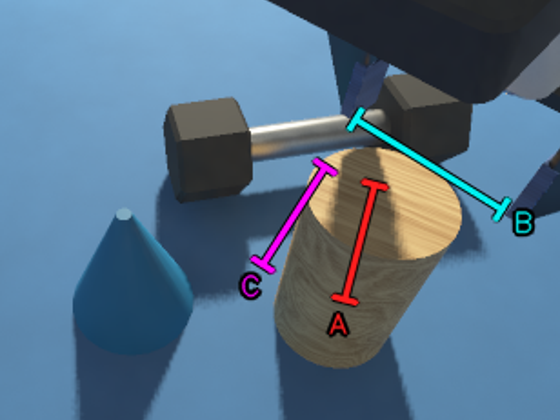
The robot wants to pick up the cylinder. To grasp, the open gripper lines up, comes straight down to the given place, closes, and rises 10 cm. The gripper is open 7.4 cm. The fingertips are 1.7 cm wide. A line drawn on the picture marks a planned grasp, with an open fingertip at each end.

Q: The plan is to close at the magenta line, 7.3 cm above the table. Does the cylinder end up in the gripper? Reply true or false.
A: false
